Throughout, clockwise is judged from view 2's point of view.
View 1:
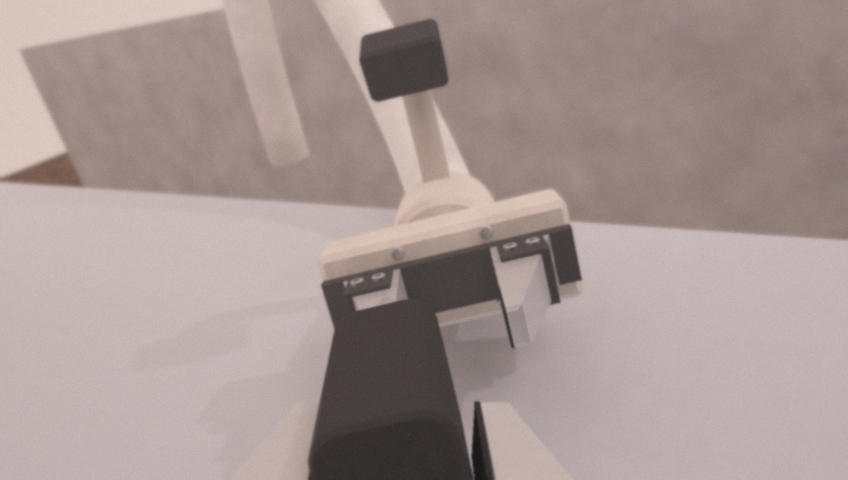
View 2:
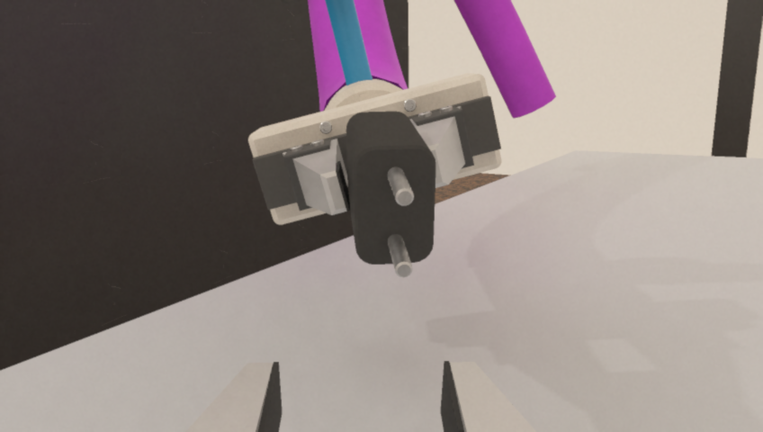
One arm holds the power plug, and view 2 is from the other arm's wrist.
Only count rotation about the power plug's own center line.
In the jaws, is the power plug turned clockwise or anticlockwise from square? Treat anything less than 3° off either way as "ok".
Clockwise

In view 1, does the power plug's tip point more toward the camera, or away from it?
Away

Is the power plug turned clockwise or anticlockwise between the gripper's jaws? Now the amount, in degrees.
Clockwise, 14°
